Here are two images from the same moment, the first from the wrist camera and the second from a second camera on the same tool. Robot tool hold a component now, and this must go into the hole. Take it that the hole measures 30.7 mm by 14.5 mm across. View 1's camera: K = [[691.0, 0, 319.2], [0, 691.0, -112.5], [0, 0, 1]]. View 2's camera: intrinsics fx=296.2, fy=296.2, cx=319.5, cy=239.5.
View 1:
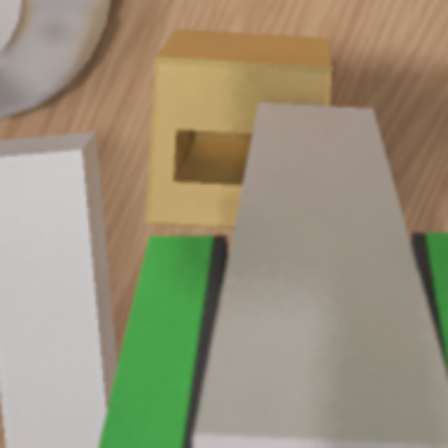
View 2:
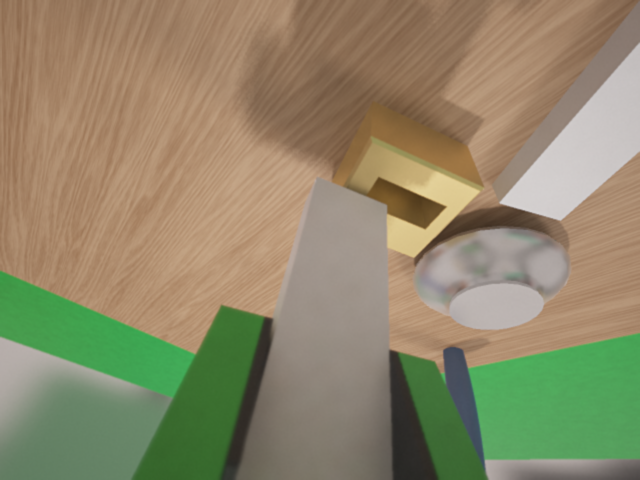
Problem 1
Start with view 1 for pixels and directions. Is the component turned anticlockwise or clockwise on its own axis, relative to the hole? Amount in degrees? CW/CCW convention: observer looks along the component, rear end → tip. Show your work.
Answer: Across its tip, its midline runs from [257, 128] to [371, 134]
Matched to the hole, that would run from [257, 128] to [371, 135]
So it's rolled about 0°
Answer: 0°
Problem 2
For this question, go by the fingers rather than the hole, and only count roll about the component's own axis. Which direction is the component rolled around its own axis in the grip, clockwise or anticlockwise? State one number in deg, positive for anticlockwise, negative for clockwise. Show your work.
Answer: Across its tip, its midline runs from [257, 128] to [371, 134]
Square in the fingers, that would run from [257, 132] to [371, 130]
So it's rolled about 4° clockwise
Answer: -4
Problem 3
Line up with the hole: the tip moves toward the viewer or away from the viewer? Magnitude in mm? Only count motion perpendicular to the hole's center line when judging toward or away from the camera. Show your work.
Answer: View 1: tip at [314, 131], hole at [231, 158]
View 2: tip at [345, 203], hole at [403, 204]
Let g be the gap along the axis, d the offset away from view 1's camera, and s the offset to the right in view 1
s ≈ 21.2 mm
In view 1 it looks -11.0 mm out along the axis: 0.4 g + 0.91 d - 0.12 s = -11.0
In view 2 it looks -3.0 mm out along the axis: 0.62 g - 0.62 d - 0.48 s = -3.0
Solving: g = 1.6 mm, d = -10.0 mm
Answer: Away, 10.0 mm
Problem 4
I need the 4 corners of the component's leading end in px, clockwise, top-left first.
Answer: [258, 102], [372, 108], [369, 161], [255, 155]
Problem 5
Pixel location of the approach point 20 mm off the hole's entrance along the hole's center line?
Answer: [223, 194]
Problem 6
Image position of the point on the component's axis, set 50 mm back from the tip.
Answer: [317, 231]
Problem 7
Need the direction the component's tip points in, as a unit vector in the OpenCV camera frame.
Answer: [-0.02, -0.03, 1.00]
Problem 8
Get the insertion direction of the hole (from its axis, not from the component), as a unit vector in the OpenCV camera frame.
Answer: [-0.03, -0.03, 1.00]
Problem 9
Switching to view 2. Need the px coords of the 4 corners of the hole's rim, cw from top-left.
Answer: [378, 176], [447, 206], [425, 229], [361, 203]
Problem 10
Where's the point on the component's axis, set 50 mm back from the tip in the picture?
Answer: [330, 309]
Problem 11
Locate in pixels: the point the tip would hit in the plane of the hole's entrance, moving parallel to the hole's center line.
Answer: [345, 201]
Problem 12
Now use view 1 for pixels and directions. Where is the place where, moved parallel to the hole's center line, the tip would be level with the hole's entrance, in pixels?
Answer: [314, 129]
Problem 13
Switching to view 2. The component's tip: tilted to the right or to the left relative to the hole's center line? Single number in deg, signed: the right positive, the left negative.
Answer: 0
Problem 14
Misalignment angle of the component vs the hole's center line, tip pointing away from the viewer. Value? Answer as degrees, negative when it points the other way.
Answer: 0
